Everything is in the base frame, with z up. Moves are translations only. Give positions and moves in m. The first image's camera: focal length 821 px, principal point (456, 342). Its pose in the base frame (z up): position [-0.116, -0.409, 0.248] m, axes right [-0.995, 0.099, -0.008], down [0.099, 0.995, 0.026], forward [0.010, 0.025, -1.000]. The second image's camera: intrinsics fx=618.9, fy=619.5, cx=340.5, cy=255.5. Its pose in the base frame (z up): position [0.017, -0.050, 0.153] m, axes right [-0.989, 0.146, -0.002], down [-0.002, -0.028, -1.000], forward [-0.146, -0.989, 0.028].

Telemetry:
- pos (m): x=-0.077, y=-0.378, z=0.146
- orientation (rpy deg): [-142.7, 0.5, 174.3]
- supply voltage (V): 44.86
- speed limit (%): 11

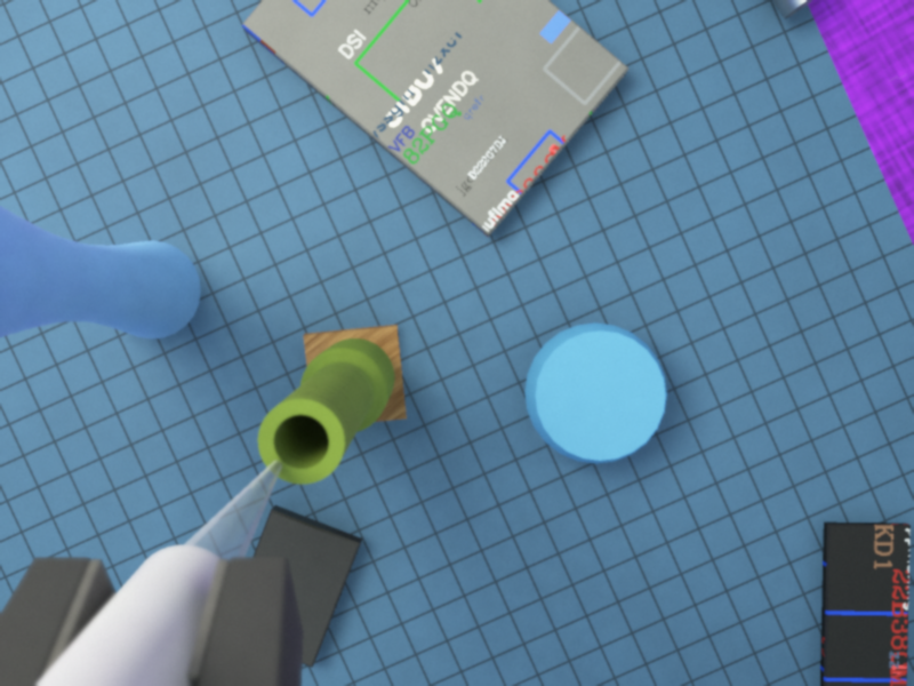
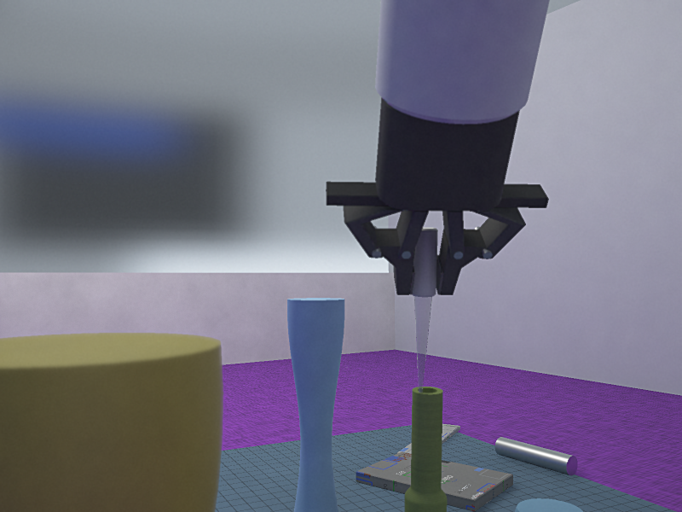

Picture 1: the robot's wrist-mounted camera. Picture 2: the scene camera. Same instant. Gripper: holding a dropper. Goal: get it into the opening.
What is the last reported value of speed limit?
11%
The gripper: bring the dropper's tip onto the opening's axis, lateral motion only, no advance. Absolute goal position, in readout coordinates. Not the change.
x=-0.082, y=-0.382, z=0.146
